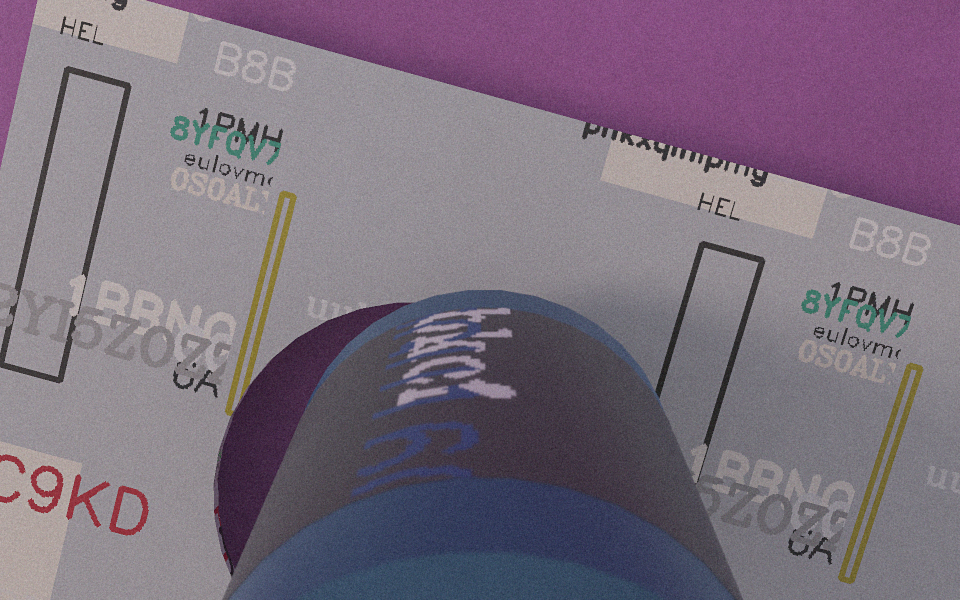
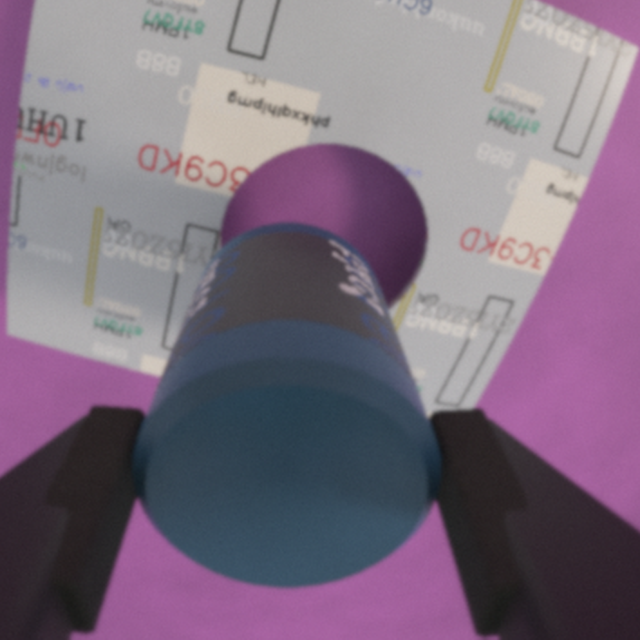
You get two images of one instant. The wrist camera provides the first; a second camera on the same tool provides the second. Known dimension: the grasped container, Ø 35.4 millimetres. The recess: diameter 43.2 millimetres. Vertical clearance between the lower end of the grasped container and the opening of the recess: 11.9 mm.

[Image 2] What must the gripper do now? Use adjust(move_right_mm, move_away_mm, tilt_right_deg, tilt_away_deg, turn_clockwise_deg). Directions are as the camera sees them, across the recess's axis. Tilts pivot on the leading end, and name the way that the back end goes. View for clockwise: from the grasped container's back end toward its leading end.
adjust(8.2, -7.0, 0, 9, 0)
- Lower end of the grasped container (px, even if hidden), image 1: (484,462)
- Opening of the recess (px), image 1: (414,502)
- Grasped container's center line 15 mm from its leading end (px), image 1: (483,535)
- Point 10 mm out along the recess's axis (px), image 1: (407,532)
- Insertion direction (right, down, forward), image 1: [0.02, -0.12, 0.99]
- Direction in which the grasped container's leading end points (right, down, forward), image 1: [0.01, -0.27, 0.96]
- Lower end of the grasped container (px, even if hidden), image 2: (288,308)
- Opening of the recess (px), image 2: (325,245)
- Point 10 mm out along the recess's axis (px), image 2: (328,269)
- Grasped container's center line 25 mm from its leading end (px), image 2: (287,375)
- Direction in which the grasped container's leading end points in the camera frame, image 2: [0.01, -0.27, 0.96]
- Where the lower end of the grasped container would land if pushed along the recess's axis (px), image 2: (287,277)
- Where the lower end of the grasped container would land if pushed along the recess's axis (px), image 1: (485,433)
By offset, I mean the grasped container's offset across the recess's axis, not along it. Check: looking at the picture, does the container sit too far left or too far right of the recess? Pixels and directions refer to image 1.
Too far right
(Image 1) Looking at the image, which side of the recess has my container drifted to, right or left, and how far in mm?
Right, 6.3 mm
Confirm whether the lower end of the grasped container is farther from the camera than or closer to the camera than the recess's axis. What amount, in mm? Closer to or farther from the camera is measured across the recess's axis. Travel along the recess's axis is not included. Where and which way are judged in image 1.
8.7 mm closer
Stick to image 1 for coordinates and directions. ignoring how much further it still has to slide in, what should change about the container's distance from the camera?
make it farther
